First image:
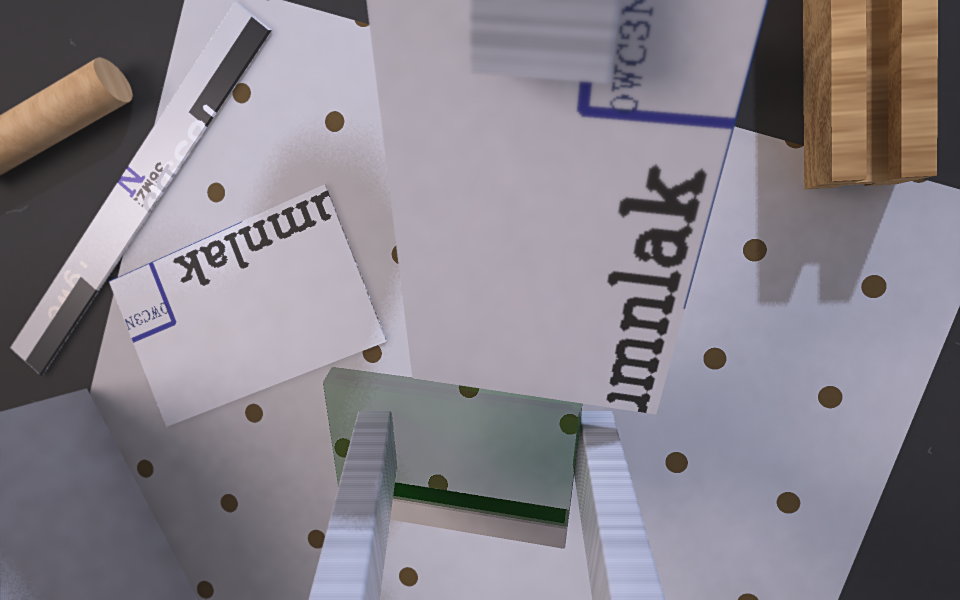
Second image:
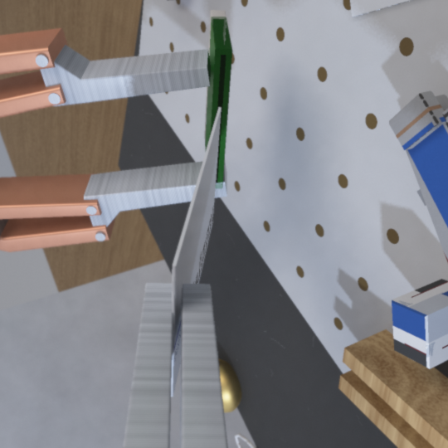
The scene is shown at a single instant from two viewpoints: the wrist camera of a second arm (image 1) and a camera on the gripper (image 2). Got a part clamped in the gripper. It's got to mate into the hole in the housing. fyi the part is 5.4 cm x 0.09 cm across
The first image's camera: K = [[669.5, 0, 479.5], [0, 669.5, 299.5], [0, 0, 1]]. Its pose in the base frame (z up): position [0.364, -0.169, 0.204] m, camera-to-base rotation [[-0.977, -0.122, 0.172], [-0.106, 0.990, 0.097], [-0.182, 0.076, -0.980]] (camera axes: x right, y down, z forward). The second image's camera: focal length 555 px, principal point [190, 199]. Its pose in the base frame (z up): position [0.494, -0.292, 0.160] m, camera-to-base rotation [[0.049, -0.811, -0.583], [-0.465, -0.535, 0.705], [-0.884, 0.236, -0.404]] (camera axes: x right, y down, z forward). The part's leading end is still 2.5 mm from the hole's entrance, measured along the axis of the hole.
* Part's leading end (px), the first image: [531, 394]
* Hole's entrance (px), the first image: [450, 391]
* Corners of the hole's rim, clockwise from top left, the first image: [339, 373], [570, 404], [569, 410], [336, 378]
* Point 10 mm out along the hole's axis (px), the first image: [450, 356]
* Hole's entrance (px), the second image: [219, 124]
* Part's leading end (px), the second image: [215, 168]
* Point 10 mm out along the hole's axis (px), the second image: [220, 137]
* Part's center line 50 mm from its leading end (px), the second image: [194, 251]
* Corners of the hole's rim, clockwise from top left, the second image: [220, 55], [226, 56], [217, 183], [212, 183]
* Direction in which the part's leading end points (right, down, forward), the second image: [0.17, -0.58, 0.80]
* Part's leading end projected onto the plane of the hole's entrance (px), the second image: [215, 165]
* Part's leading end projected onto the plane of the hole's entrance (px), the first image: [530, 403]

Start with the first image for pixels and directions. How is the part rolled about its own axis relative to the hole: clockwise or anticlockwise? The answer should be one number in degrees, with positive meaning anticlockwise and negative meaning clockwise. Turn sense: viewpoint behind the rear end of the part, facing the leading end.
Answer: -0.4

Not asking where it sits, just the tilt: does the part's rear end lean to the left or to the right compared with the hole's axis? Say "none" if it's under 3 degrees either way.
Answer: none

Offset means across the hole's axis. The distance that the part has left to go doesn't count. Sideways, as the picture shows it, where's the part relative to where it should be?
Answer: Too far right

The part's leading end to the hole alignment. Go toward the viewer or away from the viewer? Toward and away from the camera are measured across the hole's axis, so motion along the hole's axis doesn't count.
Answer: Away

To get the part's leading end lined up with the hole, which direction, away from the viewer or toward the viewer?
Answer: Away

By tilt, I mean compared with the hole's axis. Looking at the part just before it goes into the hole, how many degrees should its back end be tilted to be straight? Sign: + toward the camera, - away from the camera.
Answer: -10.4°

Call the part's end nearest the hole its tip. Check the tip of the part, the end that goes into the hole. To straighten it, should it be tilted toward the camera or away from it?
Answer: Toward the camera
